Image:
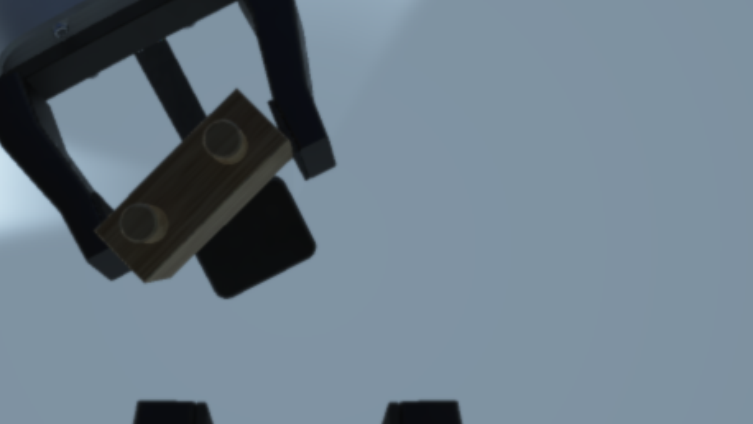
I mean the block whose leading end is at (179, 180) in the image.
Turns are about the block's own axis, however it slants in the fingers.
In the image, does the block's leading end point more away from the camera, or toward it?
Toward
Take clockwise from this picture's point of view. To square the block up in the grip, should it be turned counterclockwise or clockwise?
Clockwise
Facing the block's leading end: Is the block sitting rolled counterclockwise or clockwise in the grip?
Counterclockwise
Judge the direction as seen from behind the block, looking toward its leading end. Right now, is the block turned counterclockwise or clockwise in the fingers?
Clockwise
